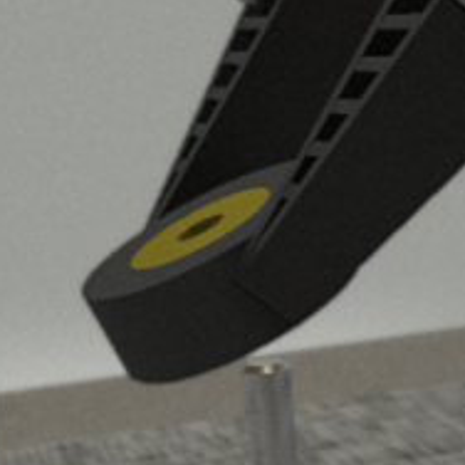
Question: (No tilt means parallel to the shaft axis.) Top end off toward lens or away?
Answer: toward
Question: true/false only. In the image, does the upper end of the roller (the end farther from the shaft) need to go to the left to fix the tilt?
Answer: false
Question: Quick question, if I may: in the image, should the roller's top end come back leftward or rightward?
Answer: It should come back 23° rightward.
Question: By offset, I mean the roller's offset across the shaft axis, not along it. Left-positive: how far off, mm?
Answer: 2.1 mm
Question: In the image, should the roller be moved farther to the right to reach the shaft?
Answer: Yes
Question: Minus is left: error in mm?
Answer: -2.1 mm
